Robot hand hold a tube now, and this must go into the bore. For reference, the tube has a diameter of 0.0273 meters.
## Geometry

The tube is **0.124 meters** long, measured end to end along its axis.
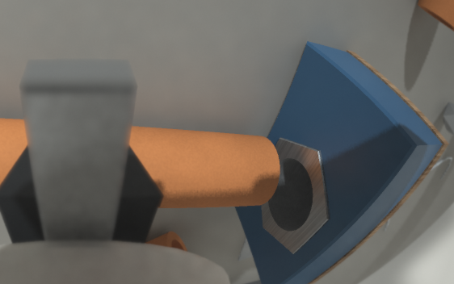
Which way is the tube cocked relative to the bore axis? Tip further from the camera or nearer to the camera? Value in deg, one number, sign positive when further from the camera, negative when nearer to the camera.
3

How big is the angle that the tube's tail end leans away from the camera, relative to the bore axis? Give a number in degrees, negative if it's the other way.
-3

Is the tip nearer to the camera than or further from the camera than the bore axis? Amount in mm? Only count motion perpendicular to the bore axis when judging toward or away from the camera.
further, 9.0 mm

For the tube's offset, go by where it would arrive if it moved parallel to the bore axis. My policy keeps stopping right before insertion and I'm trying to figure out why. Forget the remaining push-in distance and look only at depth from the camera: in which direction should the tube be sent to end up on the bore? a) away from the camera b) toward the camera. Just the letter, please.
b

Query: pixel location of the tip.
(257, 170)

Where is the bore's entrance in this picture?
(288, 194)

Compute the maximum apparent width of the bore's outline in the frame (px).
73 px

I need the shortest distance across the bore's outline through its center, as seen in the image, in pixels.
45 px

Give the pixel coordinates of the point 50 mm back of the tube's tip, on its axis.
(138, 167)

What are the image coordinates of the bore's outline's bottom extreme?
(288, 230)

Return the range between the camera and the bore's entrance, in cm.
11.8 cm

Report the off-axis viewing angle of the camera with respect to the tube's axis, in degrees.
51 deg

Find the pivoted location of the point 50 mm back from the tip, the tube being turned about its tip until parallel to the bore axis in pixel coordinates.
(136, 175)

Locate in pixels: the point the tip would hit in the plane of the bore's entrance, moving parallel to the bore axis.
(273, 169)
